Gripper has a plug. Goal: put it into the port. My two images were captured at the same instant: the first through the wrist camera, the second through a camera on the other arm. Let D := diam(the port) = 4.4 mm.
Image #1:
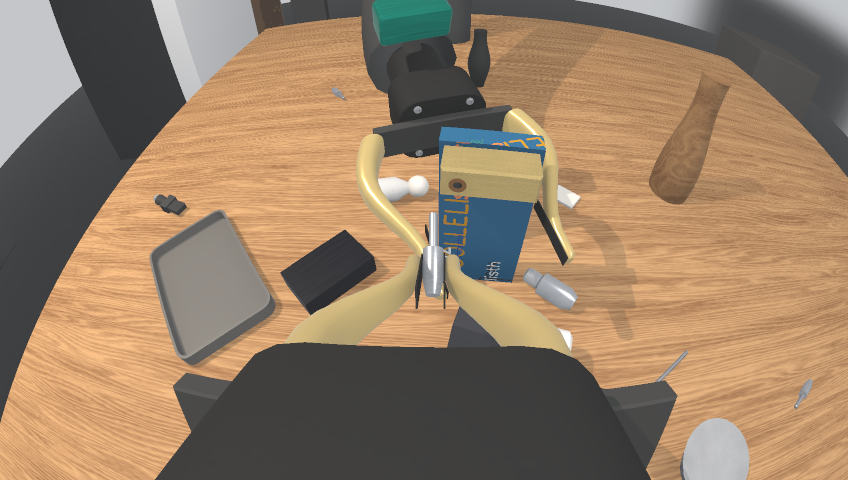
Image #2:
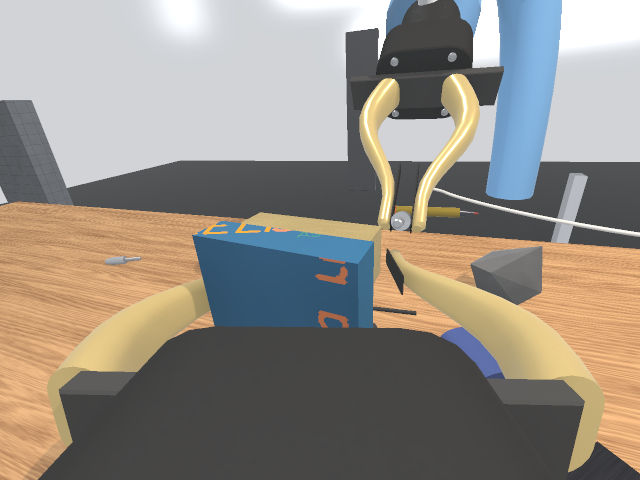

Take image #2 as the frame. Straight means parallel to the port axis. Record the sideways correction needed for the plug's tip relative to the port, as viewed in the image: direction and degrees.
Left, 5.4°
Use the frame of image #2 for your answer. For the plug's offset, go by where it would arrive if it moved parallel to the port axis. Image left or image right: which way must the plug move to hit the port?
Image left
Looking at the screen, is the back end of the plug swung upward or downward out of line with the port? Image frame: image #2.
downward
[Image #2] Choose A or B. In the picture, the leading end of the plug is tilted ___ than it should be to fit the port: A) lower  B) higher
B
